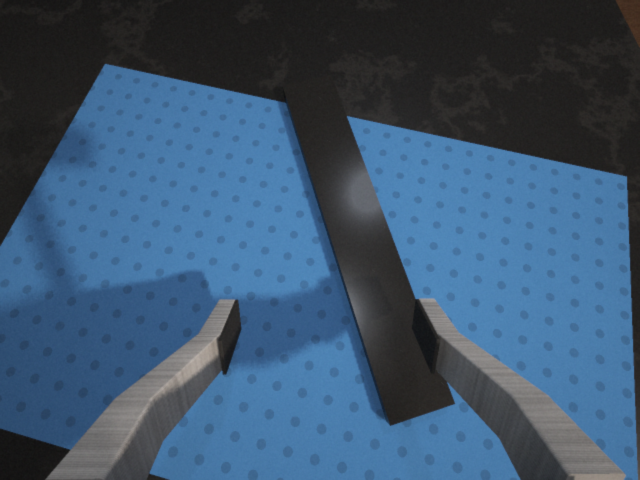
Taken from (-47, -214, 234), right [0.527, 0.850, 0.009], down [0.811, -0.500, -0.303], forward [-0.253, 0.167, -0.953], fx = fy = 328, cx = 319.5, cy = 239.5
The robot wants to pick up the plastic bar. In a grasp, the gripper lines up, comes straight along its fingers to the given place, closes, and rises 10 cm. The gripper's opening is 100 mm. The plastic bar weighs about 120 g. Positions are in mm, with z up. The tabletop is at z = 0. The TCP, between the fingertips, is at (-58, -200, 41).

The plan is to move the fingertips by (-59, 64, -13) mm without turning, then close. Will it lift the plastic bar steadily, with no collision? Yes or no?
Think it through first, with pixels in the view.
Open fingertips: (287, 192) and (430, 192)
Their height above the table: 27 mm
Way in: clear.
Between the pads: nothing. They close 11 mm short of it.
Answer: No

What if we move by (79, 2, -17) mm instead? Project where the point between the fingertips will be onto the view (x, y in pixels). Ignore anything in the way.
(403, 437)
